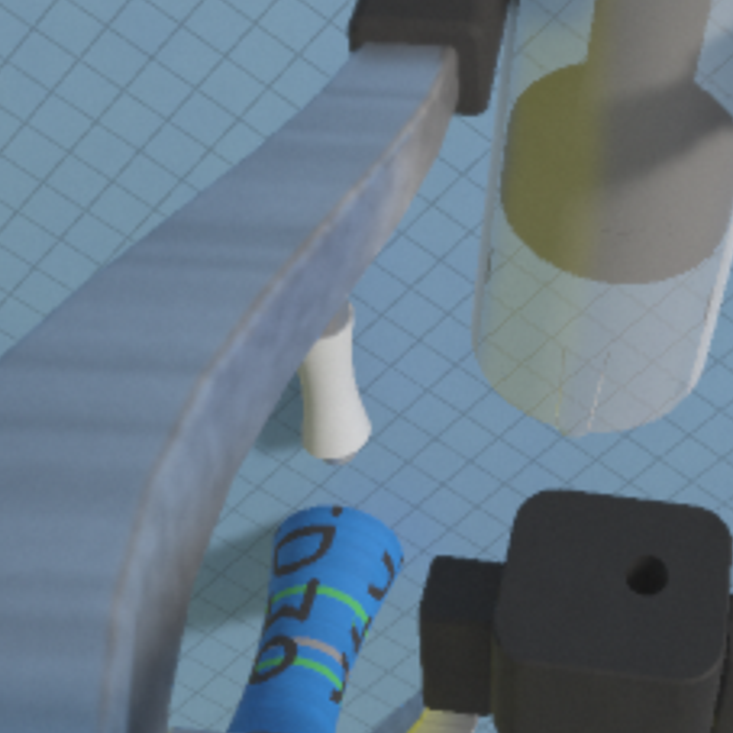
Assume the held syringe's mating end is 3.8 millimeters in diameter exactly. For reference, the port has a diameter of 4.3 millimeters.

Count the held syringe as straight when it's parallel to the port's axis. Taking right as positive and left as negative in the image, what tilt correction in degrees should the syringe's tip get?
4.7°
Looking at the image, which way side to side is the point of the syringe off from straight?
Left
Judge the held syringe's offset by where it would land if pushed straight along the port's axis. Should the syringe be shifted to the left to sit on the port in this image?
No
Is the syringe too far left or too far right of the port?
left
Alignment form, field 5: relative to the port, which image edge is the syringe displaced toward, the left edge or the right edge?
Left edge
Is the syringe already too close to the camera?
Yes
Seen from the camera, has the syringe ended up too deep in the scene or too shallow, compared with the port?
Too shallow
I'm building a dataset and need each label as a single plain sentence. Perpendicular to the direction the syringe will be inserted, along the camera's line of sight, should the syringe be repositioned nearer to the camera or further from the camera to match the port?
It should be repositioned further from the camera.
